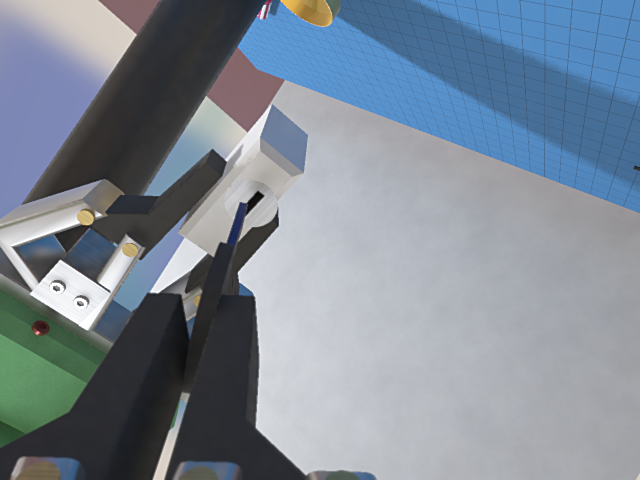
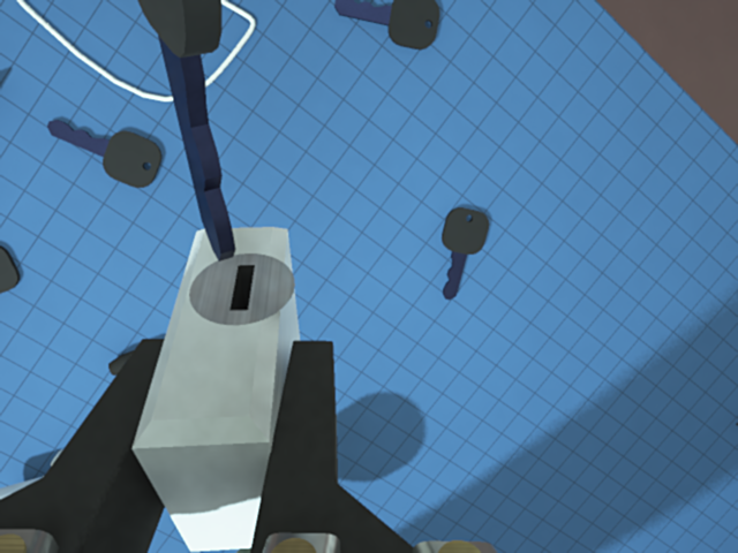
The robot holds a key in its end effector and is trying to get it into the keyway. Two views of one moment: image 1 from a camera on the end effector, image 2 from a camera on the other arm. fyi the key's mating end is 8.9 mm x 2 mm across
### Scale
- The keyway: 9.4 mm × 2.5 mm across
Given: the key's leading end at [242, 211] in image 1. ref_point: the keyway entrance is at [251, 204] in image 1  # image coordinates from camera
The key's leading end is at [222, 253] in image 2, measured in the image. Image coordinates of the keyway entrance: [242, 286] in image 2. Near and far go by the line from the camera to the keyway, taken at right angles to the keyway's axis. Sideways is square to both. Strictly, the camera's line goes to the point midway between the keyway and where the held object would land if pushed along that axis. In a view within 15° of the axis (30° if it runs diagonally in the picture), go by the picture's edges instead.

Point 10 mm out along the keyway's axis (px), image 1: [245, 222]
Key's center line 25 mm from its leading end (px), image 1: [225, 267]
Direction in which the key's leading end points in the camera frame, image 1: [0.01, -0.55, 0.84]
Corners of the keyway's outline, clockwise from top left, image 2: [238, 265], [255, 265], [248, 310], [229, 311]
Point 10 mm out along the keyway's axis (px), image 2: [231, 231]
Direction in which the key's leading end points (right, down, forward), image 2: [-0.03, 0.74, 0.68]
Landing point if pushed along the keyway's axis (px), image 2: [230, 287]
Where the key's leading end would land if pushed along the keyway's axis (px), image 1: [246, 200]
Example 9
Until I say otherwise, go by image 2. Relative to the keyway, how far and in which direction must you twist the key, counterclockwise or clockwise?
Twist it 27° clockwise.
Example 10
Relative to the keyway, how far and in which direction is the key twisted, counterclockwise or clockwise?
It's twisted 27° counterclockwise.
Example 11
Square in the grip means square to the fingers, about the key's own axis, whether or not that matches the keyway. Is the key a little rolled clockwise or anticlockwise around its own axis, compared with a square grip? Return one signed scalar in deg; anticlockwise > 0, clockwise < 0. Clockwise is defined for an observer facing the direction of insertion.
-14
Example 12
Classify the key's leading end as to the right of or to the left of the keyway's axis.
Left
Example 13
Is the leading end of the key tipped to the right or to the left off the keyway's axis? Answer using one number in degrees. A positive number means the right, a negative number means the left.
-1
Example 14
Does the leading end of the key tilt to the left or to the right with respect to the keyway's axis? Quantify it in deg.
1° left
